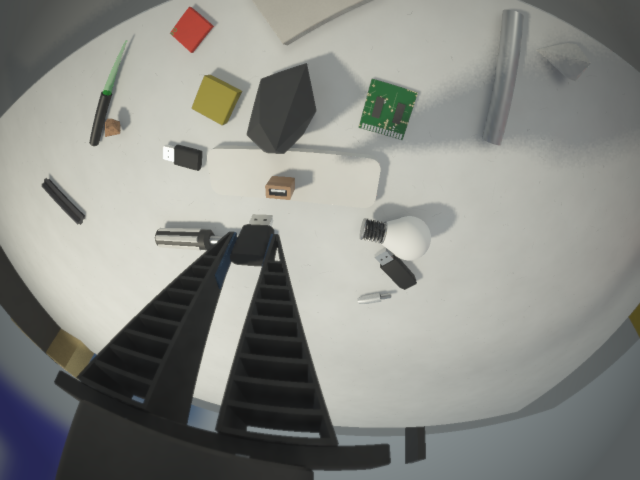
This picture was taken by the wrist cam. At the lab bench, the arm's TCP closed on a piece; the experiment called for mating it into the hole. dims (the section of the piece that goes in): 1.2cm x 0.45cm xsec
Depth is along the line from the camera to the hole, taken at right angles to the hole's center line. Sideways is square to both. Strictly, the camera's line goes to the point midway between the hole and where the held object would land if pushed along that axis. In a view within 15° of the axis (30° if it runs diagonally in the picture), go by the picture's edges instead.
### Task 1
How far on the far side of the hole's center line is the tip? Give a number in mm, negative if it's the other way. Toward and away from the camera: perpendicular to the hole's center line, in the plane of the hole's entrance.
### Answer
-1.0

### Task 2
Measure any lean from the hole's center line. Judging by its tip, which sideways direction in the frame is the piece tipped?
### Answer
Left

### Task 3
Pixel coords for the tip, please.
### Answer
(262, 217)

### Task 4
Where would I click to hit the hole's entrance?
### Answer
(277, 192)

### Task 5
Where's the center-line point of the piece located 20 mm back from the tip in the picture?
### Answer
(254, 239)

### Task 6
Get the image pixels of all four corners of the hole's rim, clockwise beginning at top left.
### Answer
(268, 188), (286, 189), (286, 196), (268, 195)

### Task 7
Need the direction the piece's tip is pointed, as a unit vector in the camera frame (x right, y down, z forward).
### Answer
[0.02, -0.59, 0.81]

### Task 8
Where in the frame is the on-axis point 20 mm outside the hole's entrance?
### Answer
(269, 207)

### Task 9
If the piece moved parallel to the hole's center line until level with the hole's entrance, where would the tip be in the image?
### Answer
(277, 191)
